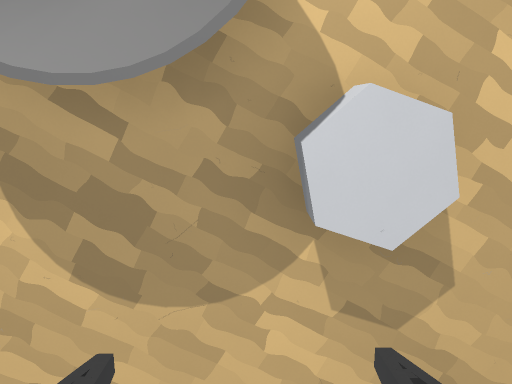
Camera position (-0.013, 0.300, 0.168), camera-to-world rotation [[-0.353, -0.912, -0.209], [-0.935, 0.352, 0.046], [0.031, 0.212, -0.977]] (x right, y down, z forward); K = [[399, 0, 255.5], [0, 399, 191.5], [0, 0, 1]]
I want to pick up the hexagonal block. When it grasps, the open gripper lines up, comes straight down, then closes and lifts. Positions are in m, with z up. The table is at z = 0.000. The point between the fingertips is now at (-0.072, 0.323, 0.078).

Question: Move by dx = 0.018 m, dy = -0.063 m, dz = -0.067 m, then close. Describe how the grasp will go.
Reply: It's held firmly, and lifts cleanly.

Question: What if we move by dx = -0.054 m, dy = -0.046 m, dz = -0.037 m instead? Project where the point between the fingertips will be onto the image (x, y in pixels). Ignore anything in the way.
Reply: (416, 376)

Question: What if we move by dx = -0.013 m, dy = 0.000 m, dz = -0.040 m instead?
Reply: (258, 320)

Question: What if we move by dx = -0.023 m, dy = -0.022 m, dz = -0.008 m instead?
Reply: (346, 382)

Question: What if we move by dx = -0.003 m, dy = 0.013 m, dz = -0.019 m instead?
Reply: (209, 344)
